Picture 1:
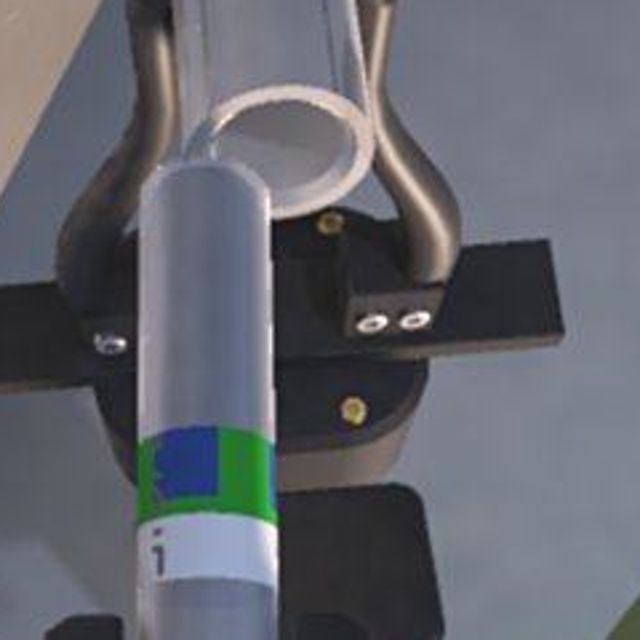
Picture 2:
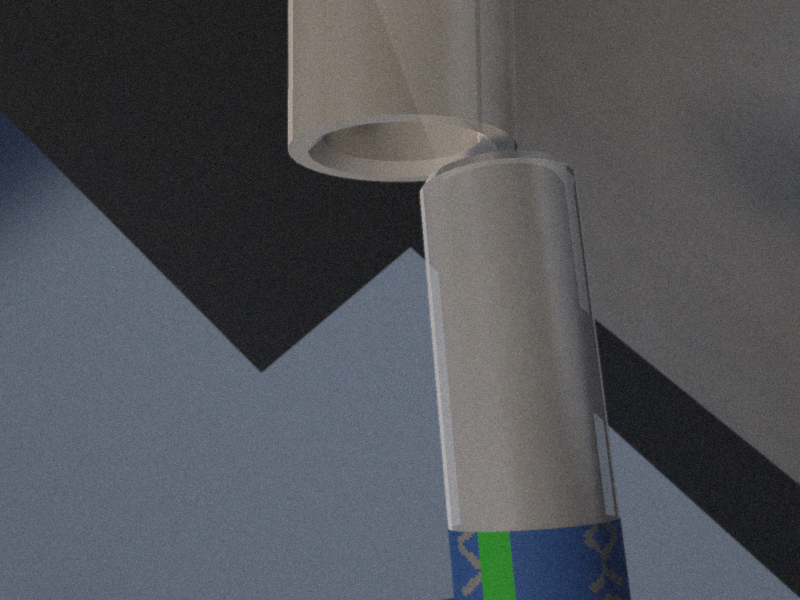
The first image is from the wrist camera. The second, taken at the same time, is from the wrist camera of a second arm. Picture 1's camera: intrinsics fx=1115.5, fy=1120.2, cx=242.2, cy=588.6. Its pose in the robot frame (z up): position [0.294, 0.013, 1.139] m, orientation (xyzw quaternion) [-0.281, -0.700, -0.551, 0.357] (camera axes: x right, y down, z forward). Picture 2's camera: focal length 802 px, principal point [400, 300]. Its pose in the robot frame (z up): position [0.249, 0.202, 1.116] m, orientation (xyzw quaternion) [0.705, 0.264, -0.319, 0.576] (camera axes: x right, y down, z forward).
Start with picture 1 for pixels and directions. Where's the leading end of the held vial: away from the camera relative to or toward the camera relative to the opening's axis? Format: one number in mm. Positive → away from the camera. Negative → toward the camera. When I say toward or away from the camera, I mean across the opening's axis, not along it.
+0.5
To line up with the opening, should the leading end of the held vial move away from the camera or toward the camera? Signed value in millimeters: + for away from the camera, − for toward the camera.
-0.5
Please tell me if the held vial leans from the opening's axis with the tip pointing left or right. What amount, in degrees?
4 degrees right
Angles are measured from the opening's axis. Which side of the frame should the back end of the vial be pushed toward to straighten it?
Right
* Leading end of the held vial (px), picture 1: [204, 188]
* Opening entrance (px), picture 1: [279, 157]
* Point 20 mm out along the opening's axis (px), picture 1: [295, 305]
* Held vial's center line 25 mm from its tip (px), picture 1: [205, 389]
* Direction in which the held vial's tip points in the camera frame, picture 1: [-0.01, -0.97, 0.23]
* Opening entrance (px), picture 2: [402, 152]
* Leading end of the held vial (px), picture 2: [496, 177]
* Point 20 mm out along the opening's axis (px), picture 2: [404, 357]
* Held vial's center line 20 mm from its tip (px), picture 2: [518, 384]
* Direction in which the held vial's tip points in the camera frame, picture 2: [-0.08, -0.98, 0.20]
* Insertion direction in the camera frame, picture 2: [-0.01, -0.99, 0.11]
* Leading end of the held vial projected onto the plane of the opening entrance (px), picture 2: [495, 148]
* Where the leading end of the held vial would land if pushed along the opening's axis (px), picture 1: [203, 168]
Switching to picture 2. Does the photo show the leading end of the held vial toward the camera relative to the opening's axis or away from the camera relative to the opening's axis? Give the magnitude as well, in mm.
0.4 mm toward
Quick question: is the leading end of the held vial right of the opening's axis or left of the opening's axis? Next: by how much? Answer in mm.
9.0 mm right
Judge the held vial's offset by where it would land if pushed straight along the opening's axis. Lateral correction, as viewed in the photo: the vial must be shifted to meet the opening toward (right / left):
Left
